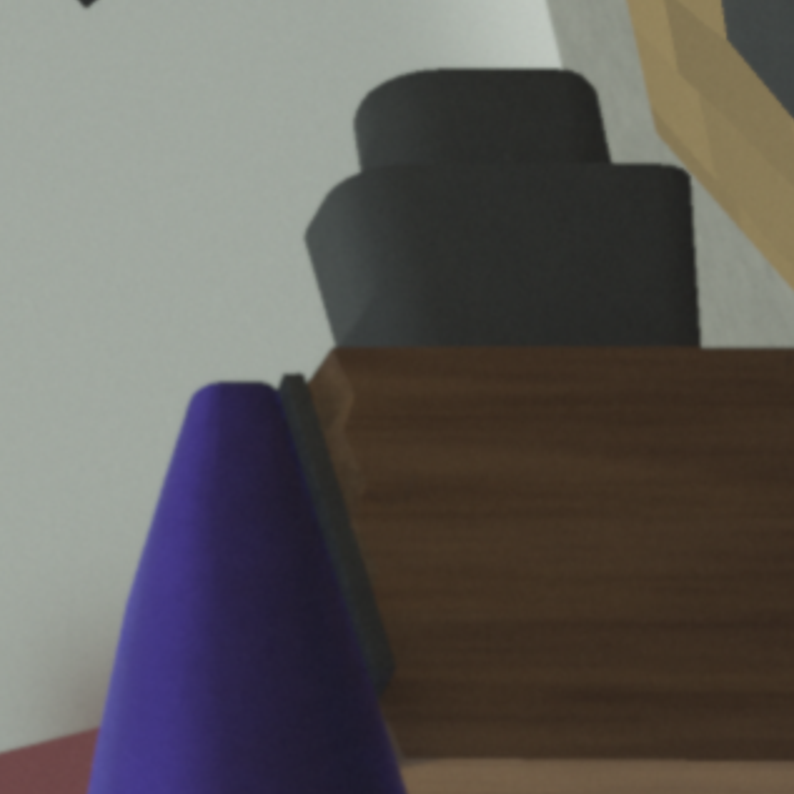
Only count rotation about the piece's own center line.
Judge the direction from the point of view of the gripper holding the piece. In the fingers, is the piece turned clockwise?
No

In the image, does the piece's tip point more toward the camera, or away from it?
Away

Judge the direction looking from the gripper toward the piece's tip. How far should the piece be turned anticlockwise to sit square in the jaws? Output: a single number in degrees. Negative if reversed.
-2
